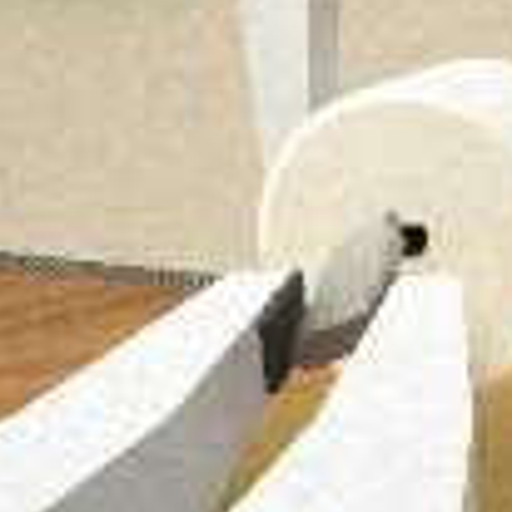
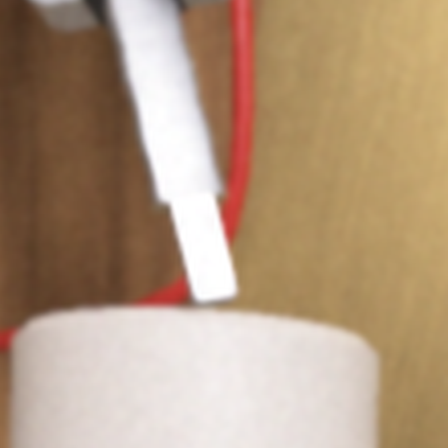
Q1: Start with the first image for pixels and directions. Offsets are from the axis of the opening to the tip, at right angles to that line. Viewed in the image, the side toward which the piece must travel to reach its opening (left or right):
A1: Right
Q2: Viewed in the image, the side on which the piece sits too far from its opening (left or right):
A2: Left
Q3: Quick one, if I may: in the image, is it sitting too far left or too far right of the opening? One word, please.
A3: left
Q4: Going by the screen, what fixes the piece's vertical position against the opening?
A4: Bring it lower
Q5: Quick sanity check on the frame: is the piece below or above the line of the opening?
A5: Above
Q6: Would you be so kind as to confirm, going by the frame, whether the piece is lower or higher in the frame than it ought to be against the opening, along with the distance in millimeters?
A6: Higher, 3 mm
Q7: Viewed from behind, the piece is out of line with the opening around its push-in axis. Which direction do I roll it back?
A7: Clockwise
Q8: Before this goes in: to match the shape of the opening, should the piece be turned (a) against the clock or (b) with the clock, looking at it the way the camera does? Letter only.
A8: b
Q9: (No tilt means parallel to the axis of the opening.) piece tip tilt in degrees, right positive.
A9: -16
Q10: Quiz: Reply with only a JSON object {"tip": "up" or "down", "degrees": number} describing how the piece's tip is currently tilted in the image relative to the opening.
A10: {"tip": "up", "degrees": 2}
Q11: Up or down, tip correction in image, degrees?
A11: Down 2°
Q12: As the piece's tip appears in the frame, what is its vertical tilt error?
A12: Tip tilted up
